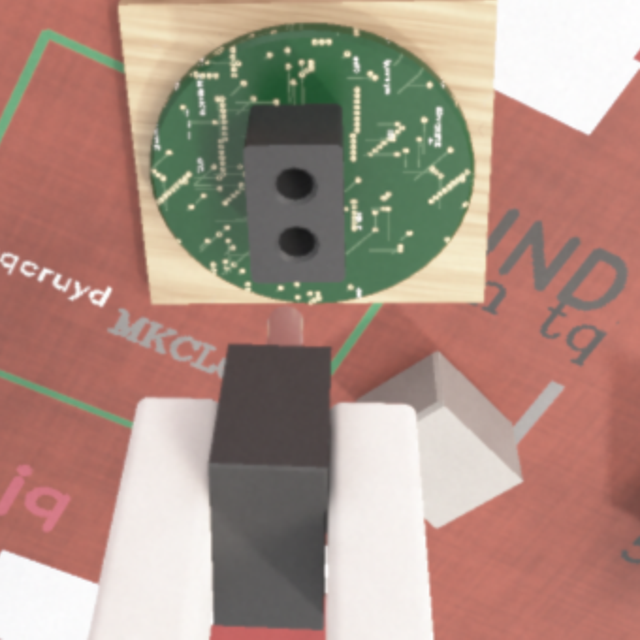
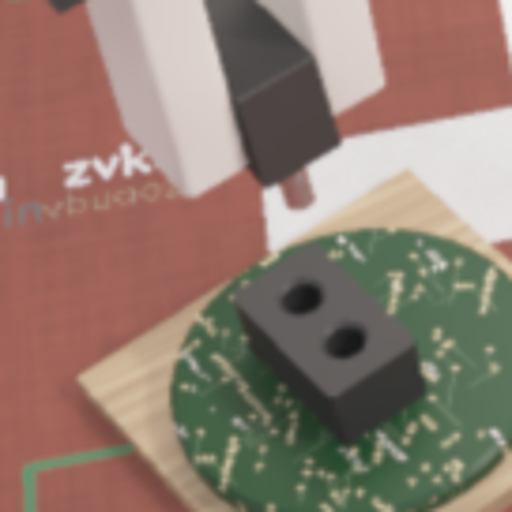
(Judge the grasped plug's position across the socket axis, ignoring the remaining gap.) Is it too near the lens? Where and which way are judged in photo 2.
No
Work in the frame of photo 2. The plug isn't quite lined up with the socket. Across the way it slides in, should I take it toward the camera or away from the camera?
toward
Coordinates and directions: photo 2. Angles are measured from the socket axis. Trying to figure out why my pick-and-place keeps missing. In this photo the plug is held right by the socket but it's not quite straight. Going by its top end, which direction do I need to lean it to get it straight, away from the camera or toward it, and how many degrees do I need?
Toward the camera, 2°
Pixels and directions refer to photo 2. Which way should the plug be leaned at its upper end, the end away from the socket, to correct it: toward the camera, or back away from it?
Toward the camera
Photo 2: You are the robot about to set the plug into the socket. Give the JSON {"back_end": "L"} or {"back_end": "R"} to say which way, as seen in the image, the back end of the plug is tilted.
{"back_end": "L"}
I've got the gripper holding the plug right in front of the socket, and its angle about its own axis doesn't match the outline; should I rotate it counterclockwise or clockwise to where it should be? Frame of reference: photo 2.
Rotate it 2° counterclockwise.
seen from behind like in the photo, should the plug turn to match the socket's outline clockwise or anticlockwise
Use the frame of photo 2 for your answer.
anticlockwise
